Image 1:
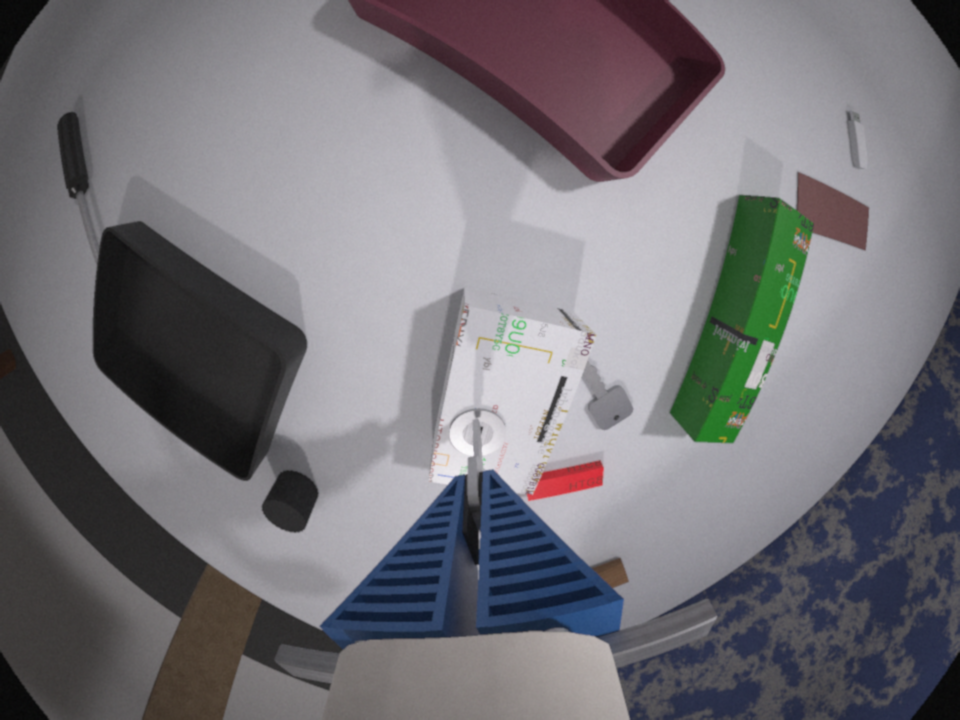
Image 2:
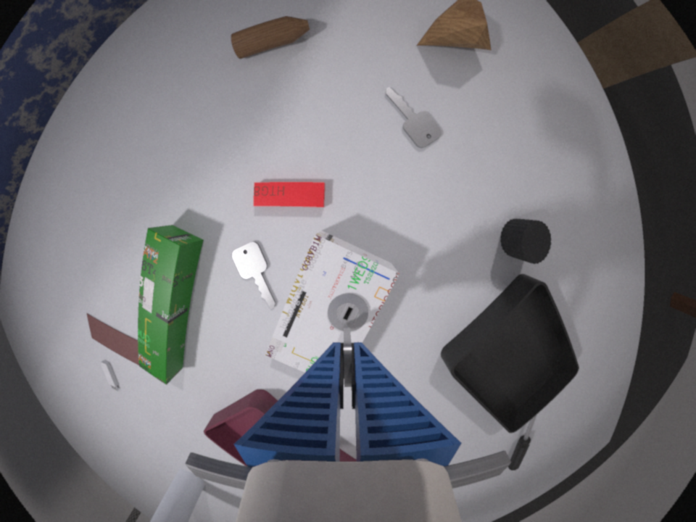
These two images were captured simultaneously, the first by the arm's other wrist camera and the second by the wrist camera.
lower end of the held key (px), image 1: [477, 421]
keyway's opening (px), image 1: [478, 434]
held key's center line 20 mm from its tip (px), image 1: [478, 453]
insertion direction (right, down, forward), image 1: [-0.04, -0.41, 0.91]
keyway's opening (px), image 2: [347, 313]
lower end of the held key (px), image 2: [345, 326]
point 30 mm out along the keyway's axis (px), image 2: [347, 335]
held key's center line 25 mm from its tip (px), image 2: [346, 342]
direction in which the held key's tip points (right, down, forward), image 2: [-0.02, -0.10, 0.99]
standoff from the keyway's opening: 2.1 mm
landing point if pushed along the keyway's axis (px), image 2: [345, 325]
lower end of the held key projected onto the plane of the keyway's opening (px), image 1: [476, 419]
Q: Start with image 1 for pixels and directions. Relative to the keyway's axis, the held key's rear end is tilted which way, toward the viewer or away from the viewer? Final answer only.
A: away
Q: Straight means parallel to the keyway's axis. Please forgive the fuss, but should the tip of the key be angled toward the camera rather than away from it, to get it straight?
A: No
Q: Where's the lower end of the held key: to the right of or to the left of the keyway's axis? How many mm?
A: left, 0.1 mm
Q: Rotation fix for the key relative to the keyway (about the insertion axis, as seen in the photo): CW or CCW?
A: CW
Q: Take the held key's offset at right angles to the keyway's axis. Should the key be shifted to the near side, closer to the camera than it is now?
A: No
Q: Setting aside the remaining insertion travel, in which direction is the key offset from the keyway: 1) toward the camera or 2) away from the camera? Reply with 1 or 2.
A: 1
